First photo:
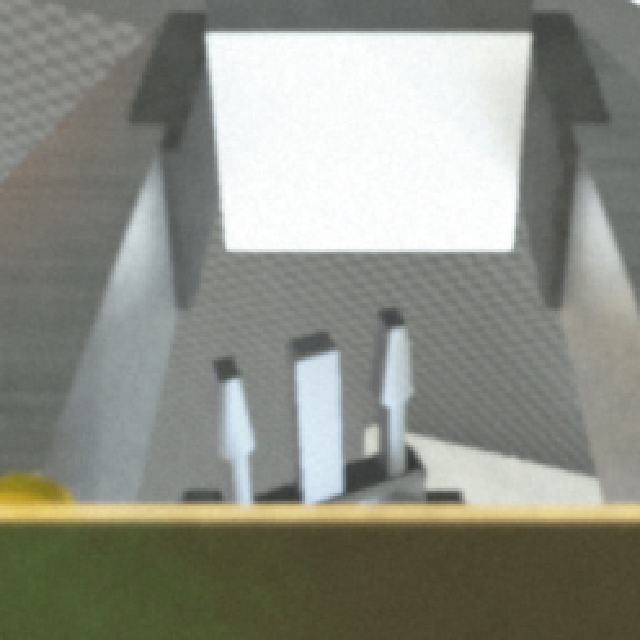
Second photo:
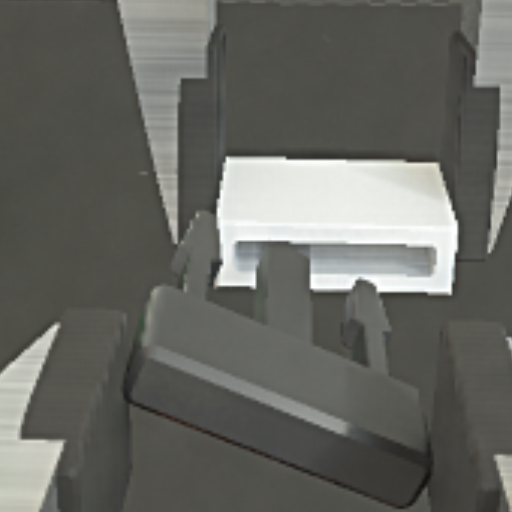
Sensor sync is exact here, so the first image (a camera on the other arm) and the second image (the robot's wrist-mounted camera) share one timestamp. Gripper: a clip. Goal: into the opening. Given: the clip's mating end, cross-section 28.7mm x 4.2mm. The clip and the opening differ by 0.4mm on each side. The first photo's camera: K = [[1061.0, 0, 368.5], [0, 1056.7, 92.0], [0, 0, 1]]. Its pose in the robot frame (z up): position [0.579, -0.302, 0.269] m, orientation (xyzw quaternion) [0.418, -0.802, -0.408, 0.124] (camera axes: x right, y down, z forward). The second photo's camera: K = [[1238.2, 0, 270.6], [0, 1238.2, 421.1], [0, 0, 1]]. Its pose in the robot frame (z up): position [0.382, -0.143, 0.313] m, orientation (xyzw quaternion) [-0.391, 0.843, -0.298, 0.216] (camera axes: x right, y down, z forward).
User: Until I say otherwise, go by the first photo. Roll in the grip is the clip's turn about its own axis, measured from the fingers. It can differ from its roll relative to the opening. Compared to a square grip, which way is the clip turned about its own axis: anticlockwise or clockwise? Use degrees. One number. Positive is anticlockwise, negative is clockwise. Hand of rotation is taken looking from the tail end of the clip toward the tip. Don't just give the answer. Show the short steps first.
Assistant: Across its tip, its midline runs from (215, 372) to (401, 315)
Square in the fingers, that would run from (212, 344) to (410, 342)
So it's rolled about 23° clockwise
Final answer: -23
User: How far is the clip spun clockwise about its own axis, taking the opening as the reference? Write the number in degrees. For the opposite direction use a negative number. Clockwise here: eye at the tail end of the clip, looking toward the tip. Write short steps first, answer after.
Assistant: Across its tip, its midline runs from (215, 372) to (401, 315)
Matched to the opening, that would run from (212, 343) to (410, 342)
So it's rolled about 23° clockwise
Final answer: 23
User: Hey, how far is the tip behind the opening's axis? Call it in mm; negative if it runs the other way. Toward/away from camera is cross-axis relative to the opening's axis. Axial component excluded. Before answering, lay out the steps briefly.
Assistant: The first photo: tip at (311, 343), opening at (369, 224)
The second photo: tip at (283, 260), opening at (334, 258)
Let g be the gap along the axis, d the offset away from the first photo's camera, and s the offset to the right in the first photo
s ≈ -7.7 mm
In the first photo it looks 15.4 mm out along the axis: 0.78 g - 0.63 d - 0.02 s = 15.4
In the second photo it looks -0.3 mm out along the axis: 0.37 g + 0.92 d + 0.13 s = -0.3
Solving: g = 15.2 mm, d = -5.4 mm
Final answer: -5.4
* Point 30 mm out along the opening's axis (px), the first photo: (369, 389)
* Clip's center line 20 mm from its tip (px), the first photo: (316, 446)
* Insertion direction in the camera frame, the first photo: [0.00, -0.85, -0.53]
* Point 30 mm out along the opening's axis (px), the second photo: (340, 349)
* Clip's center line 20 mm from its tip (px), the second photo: (282, 324)
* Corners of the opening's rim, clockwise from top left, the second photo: (233, 240), (437, 245), (434, 277), (233, 271)
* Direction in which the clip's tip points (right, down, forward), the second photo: [0.01, -0.49, 0.87]
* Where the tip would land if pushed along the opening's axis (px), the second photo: (284, 220)
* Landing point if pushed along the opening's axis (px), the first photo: (307, 253)
